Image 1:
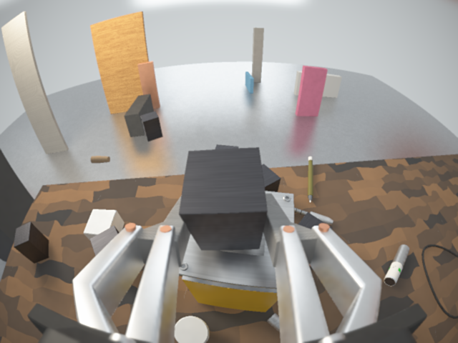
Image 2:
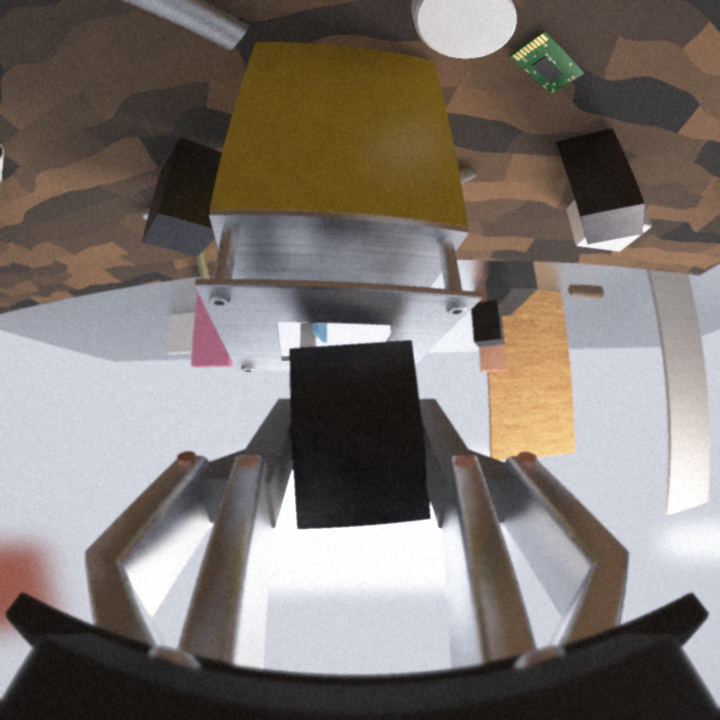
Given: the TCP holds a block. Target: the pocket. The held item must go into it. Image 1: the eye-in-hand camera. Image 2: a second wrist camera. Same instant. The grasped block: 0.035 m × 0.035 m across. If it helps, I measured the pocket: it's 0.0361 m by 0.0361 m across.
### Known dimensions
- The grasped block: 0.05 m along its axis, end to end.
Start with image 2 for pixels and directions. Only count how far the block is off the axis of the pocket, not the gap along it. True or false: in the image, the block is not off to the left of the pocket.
True
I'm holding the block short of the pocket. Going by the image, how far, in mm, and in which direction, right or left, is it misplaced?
6 mm, right
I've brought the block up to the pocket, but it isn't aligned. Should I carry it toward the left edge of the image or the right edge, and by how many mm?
The left edge, 6 mm
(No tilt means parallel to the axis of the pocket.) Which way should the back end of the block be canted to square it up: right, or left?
It should be canted left.
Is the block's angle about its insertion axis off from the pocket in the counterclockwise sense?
Yes.
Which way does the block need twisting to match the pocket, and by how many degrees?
Clockwise, 9.2°
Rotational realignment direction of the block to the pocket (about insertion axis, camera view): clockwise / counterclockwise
clockwise
